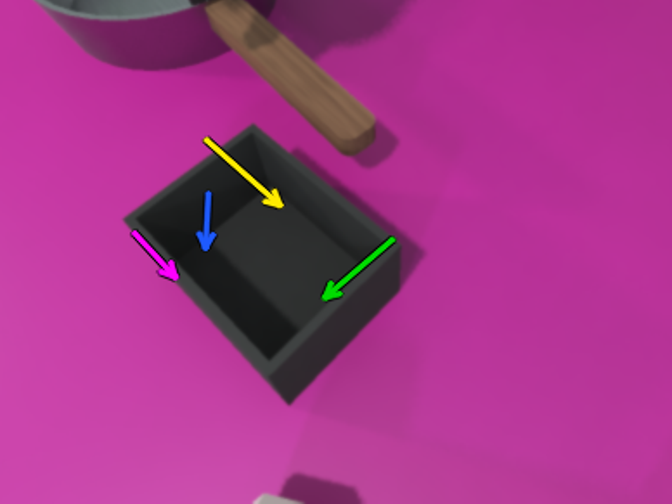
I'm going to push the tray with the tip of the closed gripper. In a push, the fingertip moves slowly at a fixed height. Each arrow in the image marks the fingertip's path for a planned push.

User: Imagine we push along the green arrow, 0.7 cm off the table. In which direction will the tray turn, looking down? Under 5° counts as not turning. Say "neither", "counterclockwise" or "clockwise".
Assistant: clockwise
